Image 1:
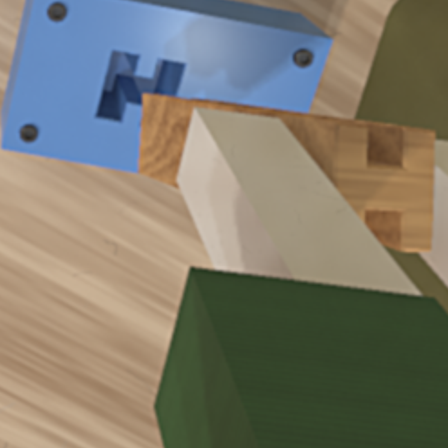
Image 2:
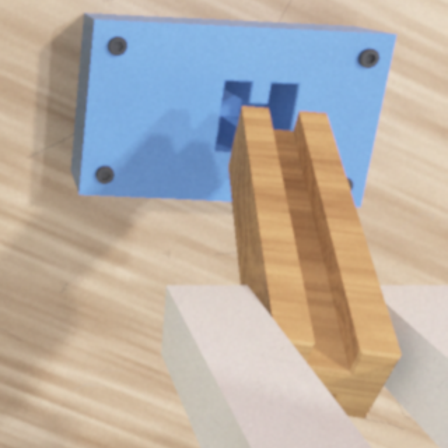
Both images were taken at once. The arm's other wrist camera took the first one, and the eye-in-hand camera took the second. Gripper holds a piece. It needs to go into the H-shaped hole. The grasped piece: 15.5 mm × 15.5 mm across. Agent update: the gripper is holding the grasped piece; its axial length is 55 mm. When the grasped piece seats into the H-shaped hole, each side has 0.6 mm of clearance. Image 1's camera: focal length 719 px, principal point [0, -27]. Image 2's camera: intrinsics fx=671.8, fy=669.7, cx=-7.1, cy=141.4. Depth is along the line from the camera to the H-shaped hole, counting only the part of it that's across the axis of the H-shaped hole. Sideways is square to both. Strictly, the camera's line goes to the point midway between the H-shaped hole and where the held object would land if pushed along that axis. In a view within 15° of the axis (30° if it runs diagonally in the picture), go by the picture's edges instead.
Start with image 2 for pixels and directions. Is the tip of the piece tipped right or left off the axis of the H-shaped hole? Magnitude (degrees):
Right, 12 deg
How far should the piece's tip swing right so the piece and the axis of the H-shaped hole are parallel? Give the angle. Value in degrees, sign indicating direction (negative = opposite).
-12
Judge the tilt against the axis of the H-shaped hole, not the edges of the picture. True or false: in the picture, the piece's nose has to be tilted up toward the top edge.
False
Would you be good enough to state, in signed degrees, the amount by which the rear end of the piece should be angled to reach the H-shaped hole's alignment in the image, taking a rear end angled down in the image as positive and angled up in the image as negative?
-23°
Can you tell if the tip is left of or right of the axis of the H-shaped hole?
Left
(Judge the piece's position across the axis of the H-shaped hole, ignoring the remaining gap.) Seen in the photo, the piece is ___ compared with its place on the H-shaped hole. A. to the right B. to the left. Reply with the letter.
B
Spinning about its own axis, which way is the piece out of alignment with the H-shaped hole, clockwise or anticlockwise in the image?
It's out anticlockwise.
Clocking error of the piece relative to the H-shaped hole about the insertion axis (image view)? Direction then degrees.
CCW 3 deg
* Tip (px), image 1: [174, 135]
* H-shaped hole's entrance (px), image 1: [140, 91]
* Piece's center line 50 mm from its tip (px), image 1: [356, 181]
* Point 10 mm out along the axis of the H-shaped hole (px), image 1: [148, 111]
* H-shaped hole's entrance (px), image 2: [256, 118]
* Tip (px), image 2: [274, 139]
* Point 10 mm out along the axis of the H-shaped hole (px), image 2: [273, 129]
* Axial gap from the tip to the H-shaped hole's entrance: 19.2 mm
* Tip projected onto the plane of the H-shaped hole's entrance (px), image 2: [241, 117]
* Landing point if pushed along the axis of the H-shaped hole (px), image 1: [155, 94]
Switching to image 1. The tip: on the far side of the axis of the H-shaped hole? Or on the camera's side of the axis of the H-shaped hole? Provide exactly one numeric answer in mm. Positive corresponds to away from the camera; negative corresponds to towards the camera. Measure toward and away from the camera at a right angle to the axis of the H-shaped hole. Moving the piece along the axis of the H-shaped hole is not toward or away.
2.2
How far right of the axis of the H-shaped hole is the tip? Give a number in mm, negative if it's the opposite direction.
2.8
